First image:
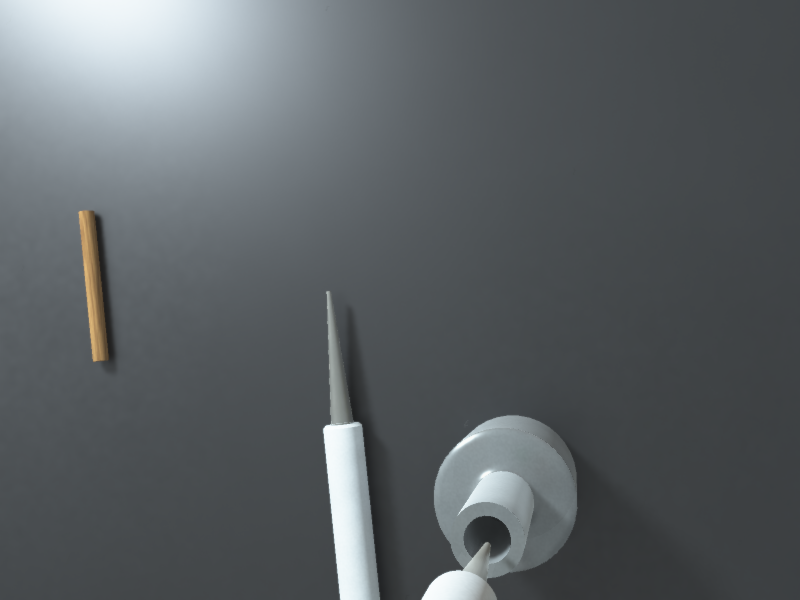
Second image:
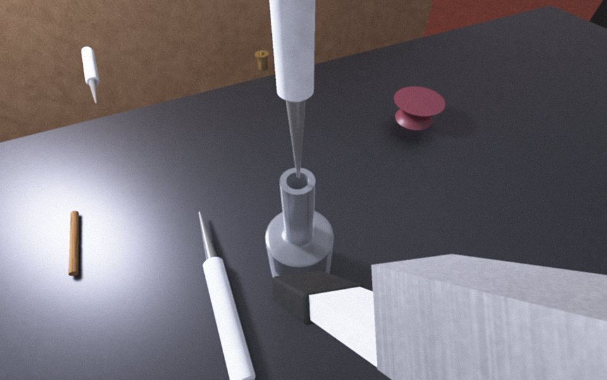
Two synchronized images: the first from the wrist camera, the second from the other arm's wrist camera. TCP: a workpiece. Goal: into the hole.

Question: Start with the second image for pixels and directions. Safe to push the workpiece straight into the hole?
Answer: Yes. It's lined up and straight, so guide it straight in.
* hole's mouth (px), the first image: (487, 539)
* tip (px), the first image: (487, 545)
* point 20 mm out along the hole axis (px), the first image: (477, 561)
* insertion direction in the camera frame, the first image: [0.20, 0.05, 0.98]
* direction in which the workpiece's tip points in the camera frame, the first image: [0.20, 0.05, 0.98]
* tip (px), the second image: (298, 177)
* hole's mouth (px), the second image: (297, 180)
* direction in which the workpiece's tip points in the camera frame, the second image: [0.01, 0.64, 0.77]
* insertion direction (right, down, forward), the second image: [0.01, 0.64, 0.77]
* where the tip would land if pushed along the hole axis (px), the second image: (298, 181)
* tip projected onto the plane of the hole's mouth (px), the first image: (488, 542)
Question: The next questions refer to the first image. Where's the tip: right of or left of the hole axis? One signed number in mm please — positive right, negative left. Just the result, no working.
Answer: 0.4
